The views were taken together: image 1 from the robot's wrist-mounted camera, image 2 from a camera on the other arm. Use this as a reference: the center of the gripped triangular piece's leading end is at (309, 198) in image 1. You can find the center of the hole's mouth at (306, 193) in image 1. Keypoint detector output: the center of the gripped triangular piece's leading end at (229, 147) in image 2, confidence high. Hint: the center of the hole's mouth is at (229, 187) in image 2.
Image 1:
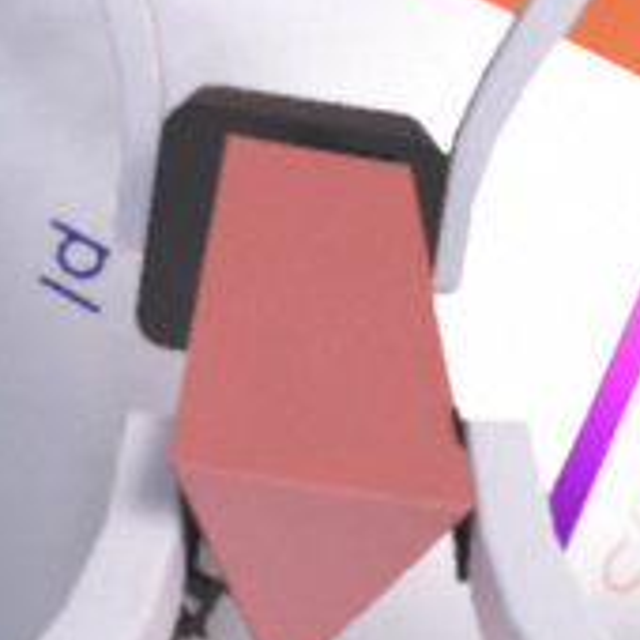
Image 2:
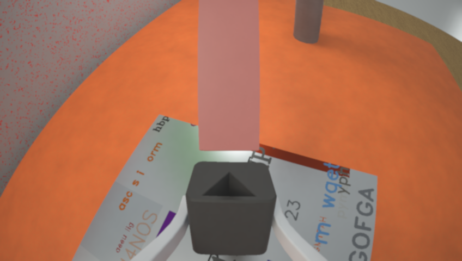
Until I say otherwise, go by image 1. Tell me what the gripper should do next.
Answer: Swing the gripped triangular piece's rear end 11.3 deg up in the image, pivoting on its tip. Roll it 2.1 deg counterclockwise, as seen from its rear end. Shift the gripped triangular piece 0.6 mm left and 2.8 mm down in the image. Then guide it straight in.
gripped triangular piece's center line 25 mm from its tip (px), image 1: (309, 263)
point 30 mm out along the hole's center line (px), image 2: (230, 135)
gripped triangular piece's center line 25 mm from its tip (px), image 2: (229, 93)
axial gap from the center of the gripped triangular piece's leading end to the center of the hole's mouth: 25.1 mm
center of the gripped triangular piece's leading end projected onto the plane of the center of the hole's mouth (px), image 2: (228, 190)
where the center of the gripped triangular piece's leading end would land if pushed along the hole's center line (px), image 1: (309, 176)
